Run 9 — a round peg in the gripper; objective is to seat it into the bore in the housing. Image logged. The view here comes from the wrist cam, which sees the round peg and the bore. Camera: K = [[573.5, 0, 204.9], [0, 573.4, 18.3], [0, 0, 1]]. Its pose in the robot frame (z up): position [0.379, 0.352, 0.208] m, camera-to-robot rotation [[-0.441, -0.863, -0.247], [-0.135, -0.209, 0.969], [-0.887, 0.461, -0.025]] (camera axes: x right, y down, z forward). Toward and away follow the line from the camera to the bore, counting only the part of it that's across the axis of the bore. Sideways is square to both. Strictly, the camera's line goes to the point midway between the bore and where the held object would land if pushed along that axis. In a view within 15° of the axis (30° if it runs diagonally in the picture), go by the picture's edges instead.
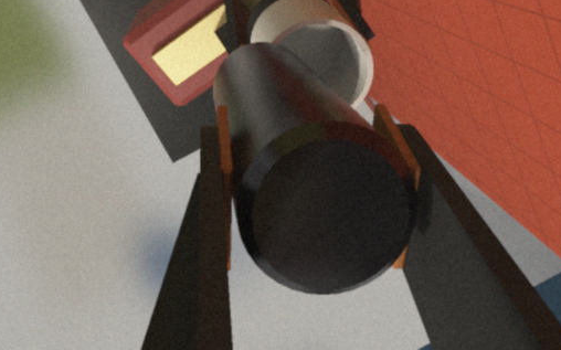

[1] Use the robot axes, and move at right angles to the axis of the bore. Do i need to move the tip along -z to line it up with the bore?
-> yes
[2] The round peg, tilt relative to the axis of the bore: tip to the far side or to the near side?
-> far side
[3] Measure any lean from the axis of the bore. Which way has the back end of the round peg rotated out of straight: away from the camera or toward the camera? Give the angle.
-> Toward the camera, 7.7°
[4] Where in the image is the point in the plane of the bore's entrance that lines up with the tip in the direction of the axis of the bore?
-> (258, 81)
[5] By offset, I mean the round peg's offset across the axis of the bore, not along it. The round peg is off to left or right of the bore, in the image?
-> Left
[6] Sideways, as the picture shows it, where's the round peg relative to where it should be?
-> Too far left
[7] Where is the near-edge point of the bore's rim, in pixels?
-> (298, 29)
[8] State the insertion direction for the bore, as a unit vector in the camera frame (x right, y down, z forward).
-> [-0.02, -0.26, 0.96]
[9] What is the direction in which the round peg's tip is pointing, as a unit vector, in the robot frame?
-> [-0.13, 0.99, -0.05]
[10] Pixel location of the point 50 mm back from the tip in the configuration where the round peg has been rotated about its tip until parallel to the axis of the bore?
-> (292, 193)
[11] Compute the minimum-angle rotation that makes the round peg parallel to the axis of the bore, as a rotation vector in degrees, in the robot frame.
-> [-4, -1, -8]
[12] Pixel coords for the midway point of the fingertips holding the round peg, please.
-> (297, 150)
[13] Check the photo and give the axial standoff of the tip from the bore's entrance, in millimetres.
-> 5 mm
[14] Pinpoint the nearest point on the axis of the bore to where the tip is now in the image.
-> (321, 79)
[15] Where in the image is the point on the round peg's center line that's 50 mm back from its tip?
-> (296, 153)
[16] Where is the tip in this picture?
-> (260, 88)
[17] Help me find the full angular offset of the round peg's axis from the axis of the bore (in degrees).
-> 8.8 degrees
